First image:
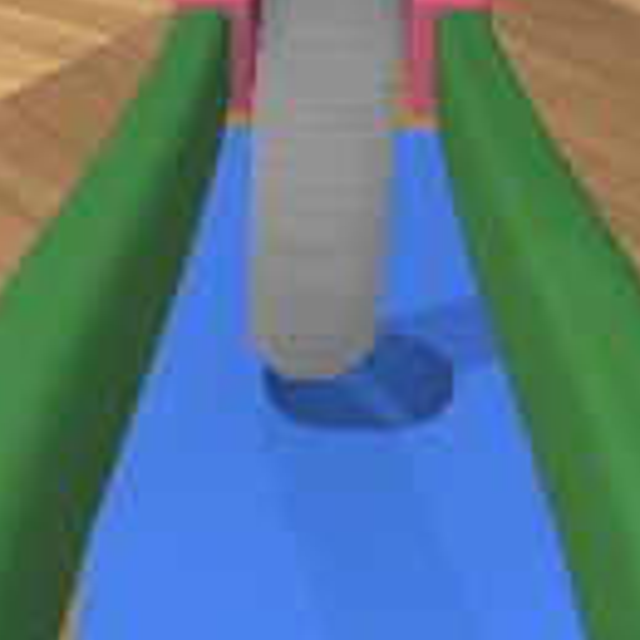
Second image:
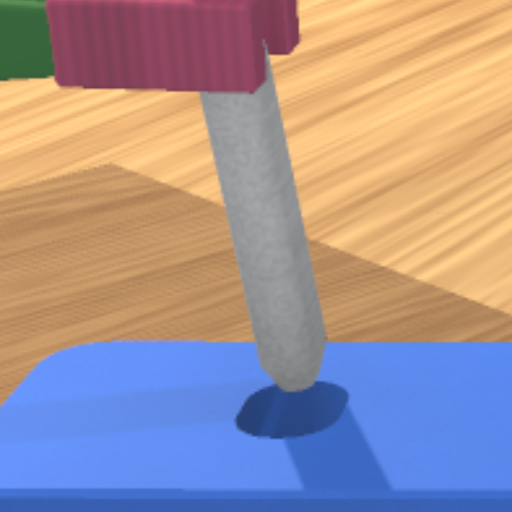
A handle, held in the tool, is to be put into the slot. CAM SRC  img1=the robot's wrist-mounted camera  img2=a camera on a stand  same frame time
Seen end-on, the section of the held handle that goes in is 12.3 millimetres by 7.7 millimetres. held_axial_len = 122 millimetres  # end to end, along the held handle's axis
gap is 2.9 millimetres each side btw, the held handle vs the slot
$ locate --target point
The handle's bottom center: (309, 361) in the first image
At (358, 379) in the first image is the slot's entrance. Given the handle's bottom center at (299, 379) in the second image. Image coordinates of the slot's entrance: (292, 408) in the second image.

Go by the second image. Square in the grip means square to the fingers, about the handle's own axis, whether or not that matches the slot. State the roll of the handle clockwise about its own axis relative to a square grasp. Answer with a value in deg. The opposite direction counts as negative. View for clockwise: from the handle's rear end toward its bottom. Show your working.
Across its bottom, its midline runs from (282, 380) to (317, 377)
Square in the fingers, that would run from (282, 380) to (317, 377)
So it's rolled about 0°
So: 0
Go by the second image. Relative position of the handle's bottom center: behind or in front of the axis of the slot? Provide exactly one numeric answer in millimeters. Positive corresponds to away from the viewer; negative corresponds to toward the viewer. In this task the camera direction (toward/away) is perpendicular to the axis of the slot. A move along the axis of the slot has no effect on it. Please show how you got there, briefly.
The second image: bottom at (299, 379), slot at (292, 408)
The first image: bottom at (309, 361), slot at (358, 379)
Let g be the gap along the axis, d the offset away from the second image's camera, and s the offset to the right in the second image
s ≈ 1.3 mm
In the second image it looks 3.8 mm out along the axis: 0.92 g + 0.4 d = 3.8
In the first image it looks -4.8 mm across the axis (right is positive): -0.96 d - 0.28 s = -4.8
Solving: g = 2.1 mm, d = 4.6 mm
So: 4.6
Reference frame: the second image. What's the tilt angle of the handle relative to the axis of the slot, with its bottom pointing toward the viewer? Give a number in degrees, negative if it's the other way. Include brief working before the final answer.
If it were straight, the handle would be seen about 67° from end-on
It's seen about 66° from end-on
Its rear end leans 67 - 66 = 1° toward the viewer, so its bottom points away from the viewer
So: -1
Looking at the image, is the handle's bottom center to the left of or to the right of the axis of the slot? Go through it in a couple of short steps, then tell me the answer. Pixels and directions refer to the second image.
Bottom at (299, 379), slot at (292, 408)
Gap along the axis ≈ 2.1 mm
Pushed straight in, it lands at (301, 393)
Its miss has a component of 10.4 px to the right
Scale that way ≈ 7.79 px/mm
Offset = 10.4 / 7.79 = 1.3 mm
So: Right
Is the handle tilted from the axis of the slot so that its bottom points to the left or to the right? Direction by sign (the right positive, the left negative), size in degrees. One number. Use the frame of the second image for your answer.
5
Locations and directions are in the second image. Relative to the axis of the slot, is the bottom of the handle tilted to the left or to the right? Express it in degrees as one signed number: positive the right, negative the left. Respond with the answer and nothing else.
5
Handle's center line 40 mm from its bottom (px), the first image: (330, 21)
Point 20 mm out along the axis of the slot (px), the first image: (361, 210)
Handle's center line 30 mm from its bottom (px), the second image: (253, 163)
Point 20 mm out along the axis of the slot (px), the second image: (275, 263)
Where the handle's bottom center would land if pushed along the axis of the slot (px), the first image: (309, 378)
